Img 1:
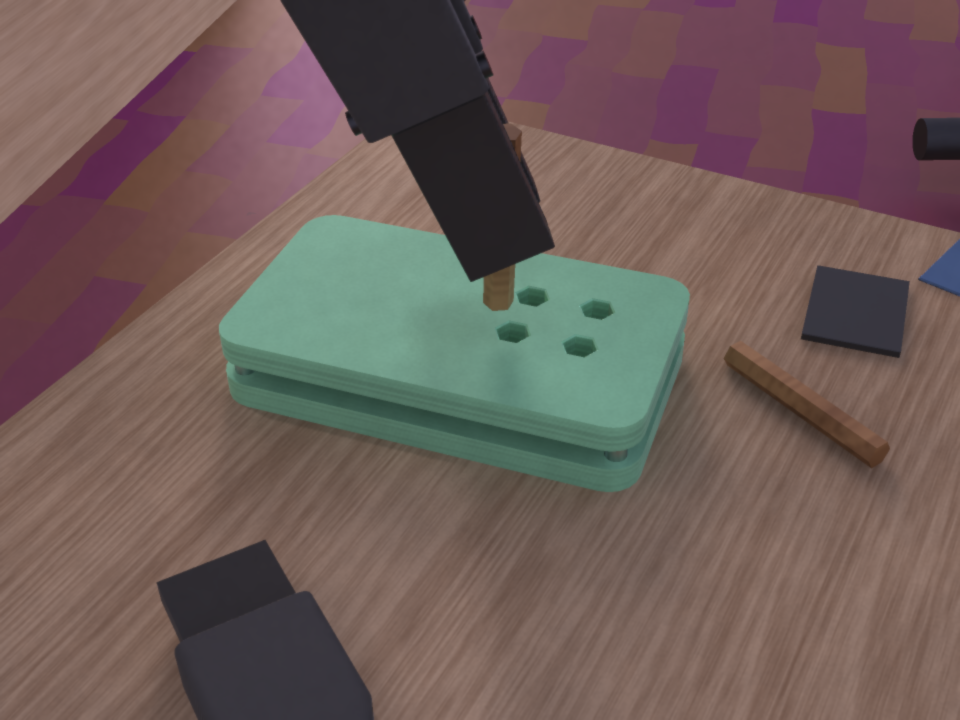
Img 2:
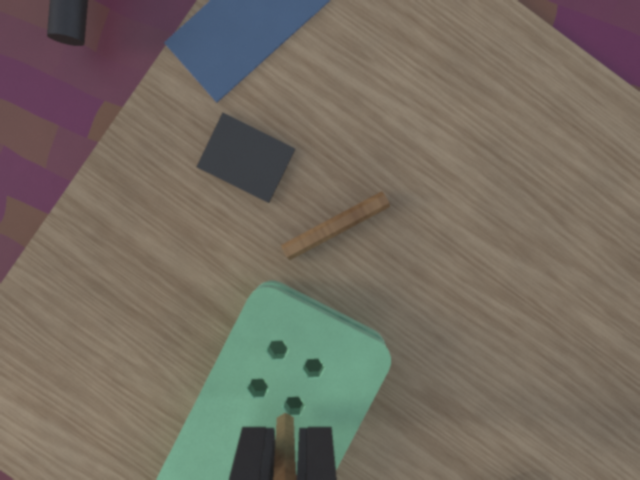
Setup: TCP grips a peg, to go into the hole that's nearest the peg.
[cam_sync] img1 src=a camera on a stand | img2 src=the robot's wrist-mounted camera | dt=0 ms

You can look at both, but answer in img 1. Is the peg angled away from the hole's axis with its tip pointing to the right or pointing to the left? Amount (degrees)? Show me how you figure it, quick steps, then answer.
Tip at (498, 301)
10 mm back along its center line: (499, 267)
If it were straight, that would be at (498, 265)
The difference has a component of 1.3 px to the right
At about 4.51 px/mm, that's 1.3 / 4.51 = 0.3 mm
Its back end leans asin(0.3 / 10) = 2° that way, so its tip points to the left
=> left, 2°
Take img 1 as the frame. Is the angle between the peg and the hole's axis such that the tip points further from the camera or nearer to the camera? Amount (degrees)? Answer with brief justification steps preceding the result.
If it were straight, the peg would be seen about 54° from end-on
It's seen about 50° from end-on
Its back end leans 54 - 50 = 4° nearer to the camera, so its tip points further from the camera
=> further, 4°
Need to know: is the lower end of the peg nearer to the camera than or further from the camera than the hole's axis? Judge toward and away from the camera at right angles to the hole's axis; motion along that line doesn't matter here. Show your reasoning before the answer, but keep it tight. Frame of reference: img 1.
Img 1: tip at (498, 301), hole at (512, 331)
Img 2: tip at (285, 422), hole at (293, 406)
Let g be the gap along the axis, d the offset away from img 1's camera, and s the offset to the right in img 1
s ≈ -3.3 mm
In img 1 it looks 6.7 mm out along the axis: 0.79 g + 0.61 d = 6.7
In img 2 it looks -2.1 mm across the axis (right is positive): -1.0 d - 0.01 s = -2.1
Solving: g = 6.8 mm, d = 2.1 mm
=> further
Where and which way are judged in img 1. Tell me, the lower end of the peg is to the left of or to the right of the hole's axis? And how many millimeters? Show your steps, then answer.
Tip at (498, 301), hole at (512, 331)
Gap along the axis ≈ 6.9 mm
Pushed straight in, it lands at (498, 326)
Its miss has a component of 14.4 px to the left
Scale that way ≈ 4.35 px/mm
Offset = 14.4 / 4.35 = 3.3 mm
=> left, 3.3 mm
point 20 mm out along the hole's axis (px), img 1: (513, 259)
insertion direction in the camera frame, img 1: [0.01, 0.78, 0.62]
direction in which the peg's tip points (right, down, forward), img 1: [-0.02, 0.73, 0.68]
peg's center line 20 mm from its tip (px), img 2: (285, 448)
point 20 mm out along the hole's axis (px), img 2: (289, 430)
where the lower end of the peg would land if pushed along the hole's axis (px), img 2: (286, 414)
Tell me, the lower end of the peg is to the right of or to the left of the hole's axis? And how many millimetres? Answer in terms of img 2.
left, 2.0 mm
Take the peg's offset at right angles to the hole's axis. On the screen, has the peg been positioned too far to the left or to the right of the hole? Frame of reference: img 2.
It has been positioned too far to the left.
